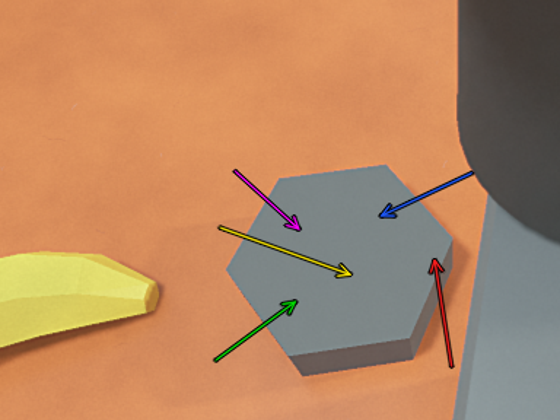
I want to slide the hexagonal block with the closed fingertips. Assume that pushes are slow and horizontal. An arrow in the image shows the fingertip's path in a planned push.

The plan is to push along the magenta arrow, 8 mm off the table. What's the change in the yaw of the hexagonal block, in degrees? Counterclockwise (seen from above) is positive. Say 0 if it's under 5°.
0
